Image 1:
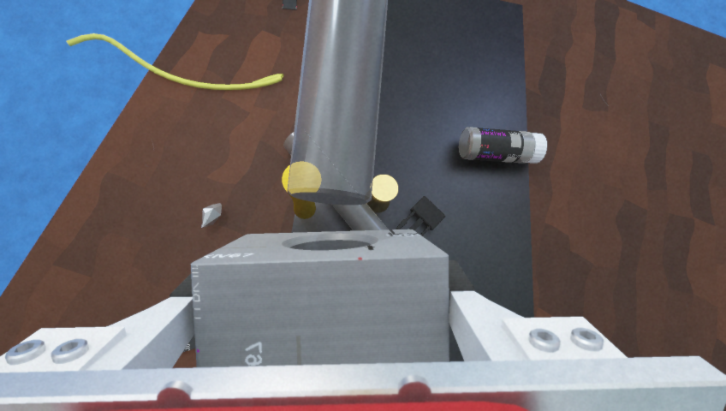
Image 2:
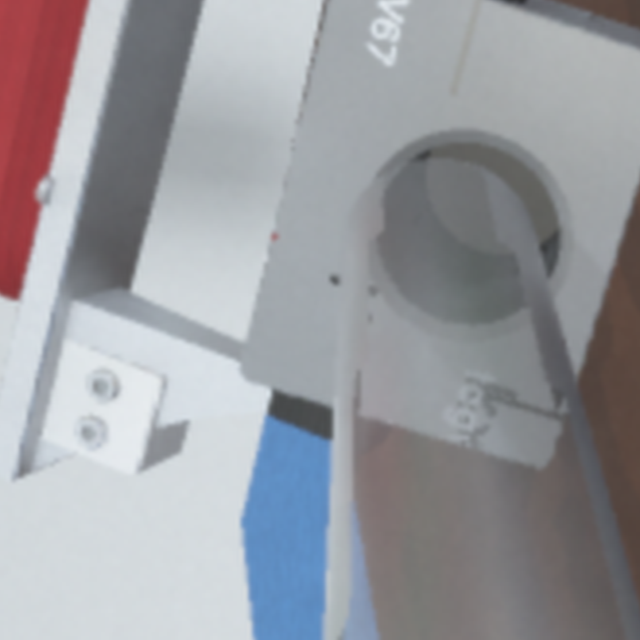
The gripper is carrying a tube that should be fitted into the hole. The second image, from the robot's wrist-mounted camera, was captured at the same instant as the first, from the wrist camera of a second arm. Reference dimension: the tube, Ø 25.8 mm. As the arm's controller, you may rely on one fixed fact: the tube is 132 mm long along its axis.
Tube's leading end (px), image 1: [329, 199]
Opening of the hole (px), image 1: [330, 240]
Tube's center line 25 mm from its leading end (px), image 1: [337, 121]
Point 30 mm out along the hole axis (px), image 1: [327, 145]
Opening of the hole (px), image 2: [467, 237]
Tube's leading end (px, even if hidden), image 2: [440, 249]
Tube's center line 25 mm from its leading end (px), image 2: [448, 320]
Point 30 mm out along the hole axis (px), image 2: [442, 278]
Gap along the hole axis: 13.3 mm
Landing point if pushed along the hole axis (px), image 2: [450, 233]
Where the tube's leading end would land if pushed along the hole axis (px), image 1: [330, 242]
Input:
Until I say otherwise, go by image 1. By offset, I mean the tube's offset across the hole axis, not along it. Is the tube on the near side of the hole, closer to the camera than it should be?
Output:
Yes
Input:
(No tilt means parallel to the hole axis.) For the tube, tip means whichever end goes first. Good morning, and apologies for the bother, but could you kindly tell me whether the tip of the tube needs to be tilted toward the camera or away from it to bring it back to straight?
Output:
Away
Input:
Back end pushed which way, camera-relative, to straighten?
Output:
Toward the camera.
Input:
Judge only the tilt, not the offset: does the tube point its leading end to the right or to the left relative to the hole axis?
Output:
Left
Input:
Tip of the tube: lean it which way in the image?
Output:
Right
